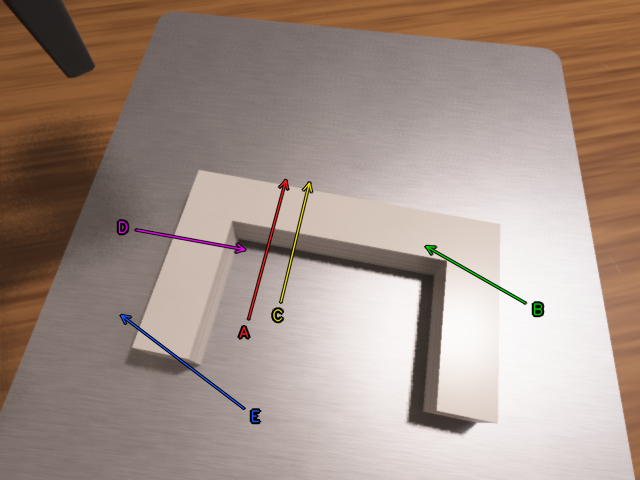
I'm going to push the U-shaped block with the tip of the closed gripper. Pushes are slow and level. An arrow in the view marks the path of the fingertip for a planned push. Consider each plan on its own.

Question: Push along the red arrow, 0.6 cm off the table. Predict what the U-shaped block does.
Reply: It slides, and turns clockwise by about 25° (seen from above).

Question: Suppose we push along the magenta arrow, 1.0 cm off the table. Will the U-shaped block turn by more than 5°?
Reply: No.

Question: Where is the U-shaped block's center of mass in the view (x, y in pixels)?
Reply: (333, 264)
